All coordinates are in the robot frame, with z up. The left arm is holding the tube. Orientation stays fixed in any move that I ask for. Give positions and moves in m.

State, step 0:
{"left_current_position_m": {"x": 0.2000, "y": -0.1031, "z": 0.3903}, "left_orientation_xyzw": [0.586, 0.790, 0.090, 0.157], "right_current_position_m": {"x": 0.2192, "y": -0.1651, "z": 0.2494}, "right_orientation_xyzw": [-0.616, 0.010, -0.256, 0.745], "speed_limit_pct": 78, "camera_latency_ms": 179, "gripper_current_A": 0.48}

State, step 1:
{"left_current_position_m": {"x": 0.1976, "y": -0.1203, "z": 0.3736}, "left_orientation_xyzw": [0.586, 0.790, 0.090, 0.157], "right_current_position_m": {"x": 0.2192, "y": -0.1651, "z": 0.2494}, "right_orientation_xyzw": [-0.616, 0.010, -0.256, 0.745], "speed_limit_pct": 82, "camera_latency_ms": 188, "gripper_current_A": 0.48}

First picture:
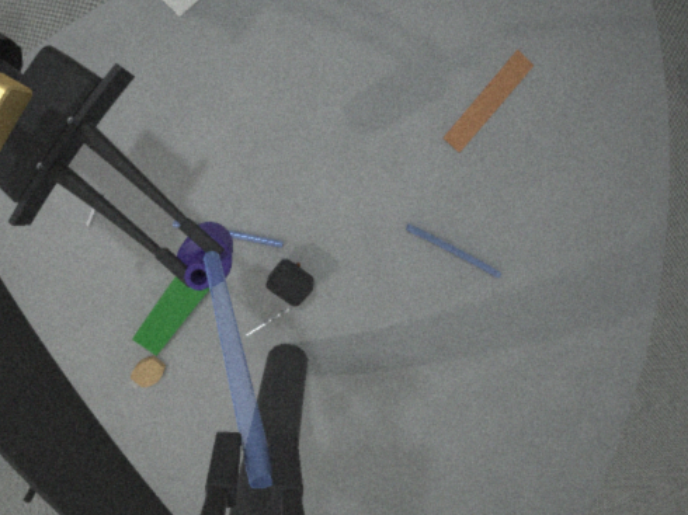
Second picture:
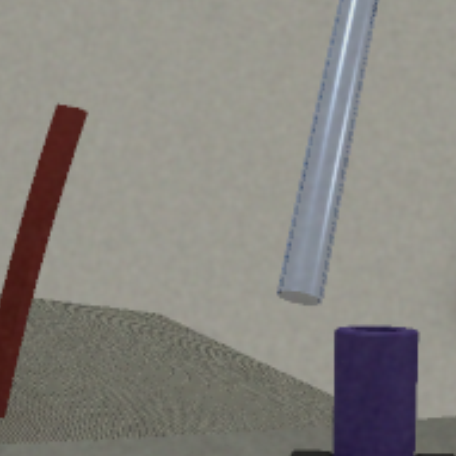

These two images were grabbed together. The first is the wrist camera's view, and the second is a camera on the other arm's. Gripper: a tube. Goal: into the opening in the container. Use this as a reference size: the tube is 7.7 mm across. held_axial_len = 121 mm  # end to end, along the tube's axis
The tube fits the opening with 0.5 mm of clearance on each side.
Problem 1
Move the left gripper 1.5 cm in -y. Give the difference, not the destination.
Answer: {"x": 0.0000, "y": -0.0150, "z": 0.0000}
